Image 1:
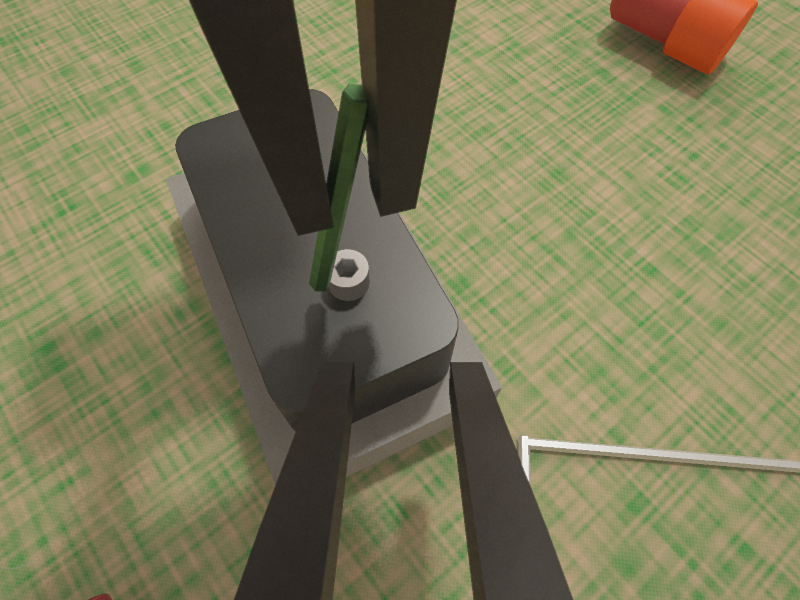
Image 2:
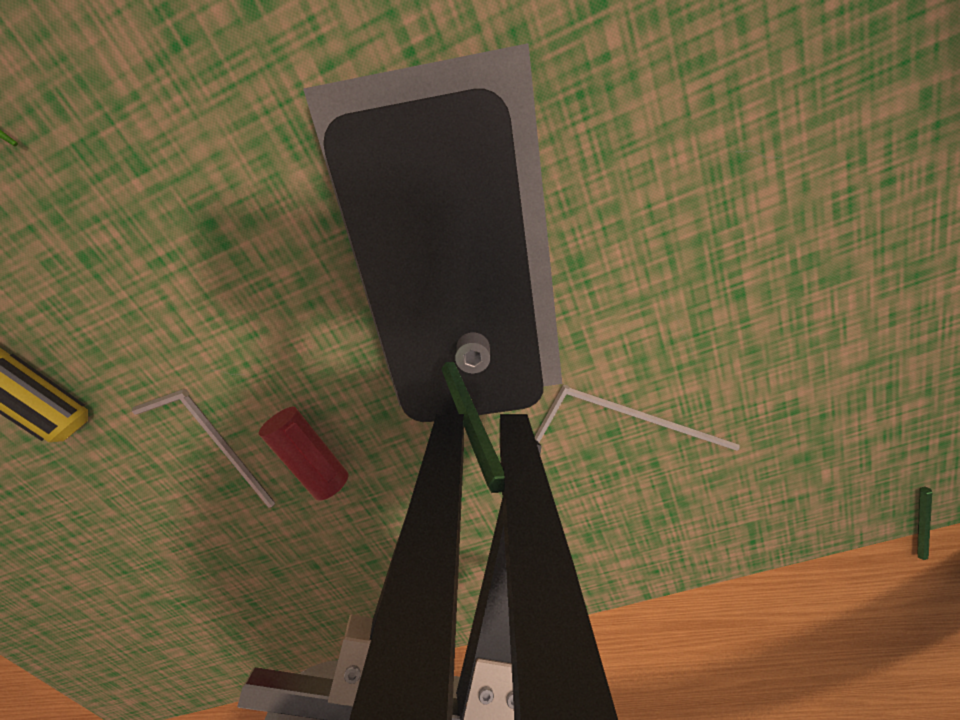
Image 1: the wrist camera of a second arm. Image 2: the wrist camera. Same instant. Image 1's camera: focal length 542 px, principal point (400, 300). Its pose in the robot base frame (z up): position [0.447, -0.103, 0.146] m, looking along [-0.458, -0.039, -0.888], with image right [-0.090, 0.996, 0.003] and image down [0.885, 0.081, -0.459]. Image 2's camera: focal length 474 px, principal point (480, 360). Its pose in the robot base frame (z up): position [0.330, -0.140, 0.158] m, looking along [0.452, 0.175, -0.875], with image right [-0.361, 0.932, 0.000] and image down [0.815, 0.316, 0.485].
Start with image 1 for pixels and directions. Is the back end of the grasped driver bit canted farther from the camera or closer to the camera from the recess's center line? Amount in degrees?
farther, 3°
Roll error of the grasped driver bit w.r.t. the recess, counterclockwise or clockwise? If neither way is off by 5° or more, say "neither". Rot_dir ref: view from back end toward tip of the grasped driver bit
counterclockwise
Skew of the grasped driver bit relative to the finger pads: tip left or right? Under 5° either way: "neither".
left
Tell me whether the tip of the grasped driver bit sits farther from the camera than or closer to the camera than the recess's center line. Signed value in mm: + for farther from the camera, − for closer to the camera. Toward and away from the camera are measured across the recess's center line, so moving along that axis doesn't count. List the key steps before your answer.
Image 1: tip at (319, 284), recess at (346, 268)
Image 2: tip at (449, 368), recess at (472, 358)
Let g be the gap along the axis, d the offset away from image 1's camera, and s the offset to the right in image 1
s ≈ -6.3 mm
In image 1 it looks -2.5 mm out along the axis: 0.52 g + 0.85 d + 0.04 s = -2.5
In image 2 it looks 2.8 mm out along the axis: 0.48 g - 0.88 d + 0.01 s = 2.8
Solving: g = 0.5 mm, d = -3.0 mm
So: -3.0
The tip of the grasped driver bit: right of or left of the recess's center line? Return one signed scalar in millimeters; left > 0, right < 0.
6.3
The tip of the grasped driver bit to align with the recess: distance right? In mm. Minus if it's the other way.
6.3
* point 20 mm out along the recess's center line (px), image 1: (337, 211)
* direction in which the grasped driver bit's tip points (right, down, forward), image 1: [-0.23, 0.53, 0.81]
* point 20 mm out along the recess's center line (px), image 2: (471, 399)
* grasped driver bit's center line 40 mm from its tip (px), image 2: (487, 459)
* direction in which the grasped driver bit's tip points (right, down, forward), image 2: [-0.25, -0.44, 0.86]
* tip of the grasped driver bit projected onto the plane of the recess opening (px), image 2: (449, 366)
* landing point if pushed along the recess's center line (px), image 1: (319, 285)
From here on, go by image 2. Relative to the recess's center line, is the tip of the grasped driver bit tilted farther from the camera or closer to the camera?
farther
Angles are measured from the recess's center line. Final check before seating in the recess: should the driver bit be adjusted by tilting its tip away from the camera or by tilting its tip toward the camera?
It should be adjusted by tilting its tip 3° toward the camera.
